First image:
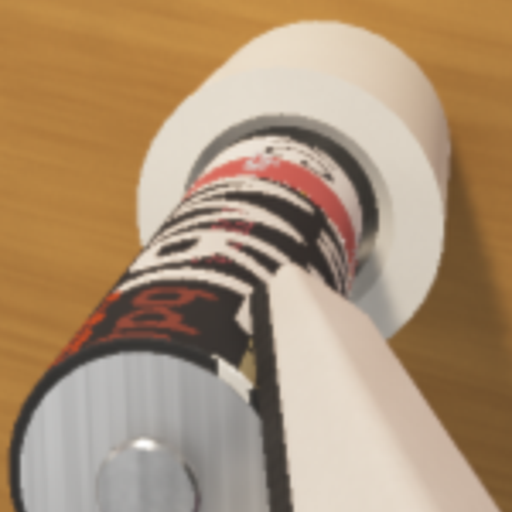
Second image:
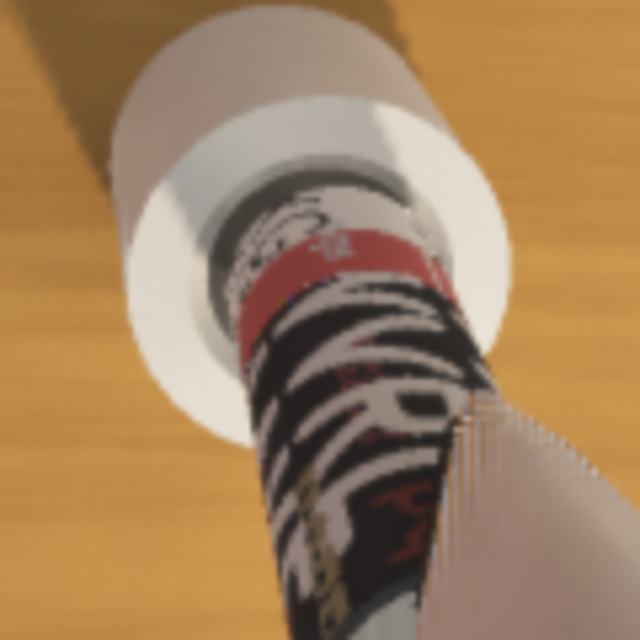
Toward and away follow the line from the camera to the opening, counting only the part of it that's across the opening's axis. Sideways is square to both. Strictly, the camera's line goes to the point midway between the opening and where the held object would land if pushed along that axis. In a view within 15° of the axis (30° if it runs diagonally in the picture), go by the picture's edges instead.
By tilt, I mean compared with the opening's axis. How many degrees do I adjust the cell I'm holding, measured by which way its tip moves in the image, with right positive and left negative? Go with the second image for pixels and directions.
-2°
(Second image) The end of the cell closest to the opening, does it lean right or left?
It leans right.
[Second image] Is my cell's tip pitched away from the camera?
No.
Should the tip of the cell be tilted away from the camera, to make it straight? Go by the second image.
Yes
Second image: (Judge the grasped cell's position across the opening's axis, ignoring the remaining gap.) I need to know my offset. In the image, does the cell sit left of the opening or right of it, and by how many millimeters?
Right of it, 1.0 mm
